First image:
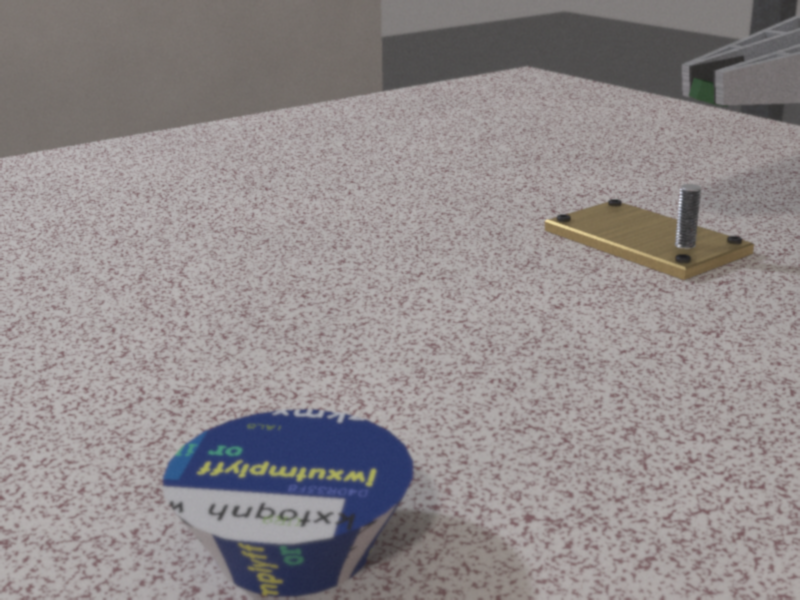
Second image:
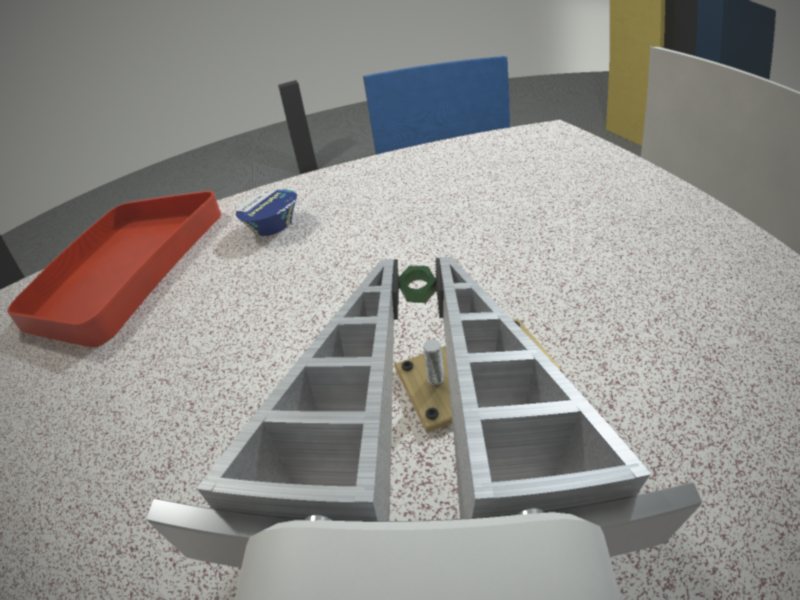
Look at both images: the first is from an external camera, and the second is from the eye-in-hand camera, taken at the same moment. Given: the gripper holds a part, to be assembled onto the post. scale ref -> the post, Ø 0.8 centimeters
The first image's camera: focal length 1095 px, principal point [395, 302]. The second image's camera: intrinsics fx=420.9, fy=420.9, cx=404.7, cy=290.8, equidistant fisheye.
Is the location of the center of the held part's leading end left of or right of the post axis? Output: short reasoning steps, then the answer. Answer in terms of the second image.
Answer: Bottom at [418, 289], post at [431, 345]
Gap along the axis ≈ 33.2 mm
Pushed straight on, it lands at [426, 348]
Its miss has a component of 6.2 px left
Scale that way ≈ 2.28 px/mm
Offset = 6.2 / 2.28 = 2.7 mm
Answer: left

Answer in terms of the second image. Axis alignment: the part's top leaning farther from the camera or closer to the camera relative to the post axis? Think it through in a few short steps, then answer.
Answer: If it were straight, the part would be seen about 52° from end-on
It's seen about 36° from end-on
Its top leans 52 - 36 = 16° closer to the camera, so its bottom points farther from the camera
Answer: closer

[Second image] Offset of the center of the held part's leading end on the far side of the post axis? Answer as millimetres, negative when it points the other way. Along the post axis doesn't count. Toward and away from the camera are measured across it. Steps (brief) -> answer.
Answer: The second image: bottom at [418, 289], post at [431, 345]
The first image: bottom at [707, 101], post at [691, 186]
Let g be the gap along the axis, d the offset away from the second image's camera, and s the offset to the right in the second image
s ≈ -2.7 mm
In the second image it looks 21.8 mm out along the axis: 0.69 g + 0.72 d + 0.01 s = 21.8
In the first image it looks 31.4 mm out along the axis: 0.96 g - 0.17 d + 0.23 s = 31.4
Solving: g = 33.1 mm, d = -1.4 mm
Answer: -1.4
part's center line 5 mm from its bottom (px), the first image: [712, 88]
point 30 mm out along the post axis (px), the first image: [698, 109]
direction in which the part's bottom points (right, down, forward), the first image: [-0.24, 0.92, 0.31]
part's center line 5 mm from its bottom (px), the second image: [417, 281]
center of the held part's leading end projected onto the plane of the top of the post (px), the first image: [698, 188]

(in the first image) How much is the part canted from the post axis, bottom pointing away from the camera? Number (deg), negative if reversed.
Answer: -9

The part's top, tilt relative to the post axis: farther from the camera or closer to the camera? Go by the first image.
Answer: farther
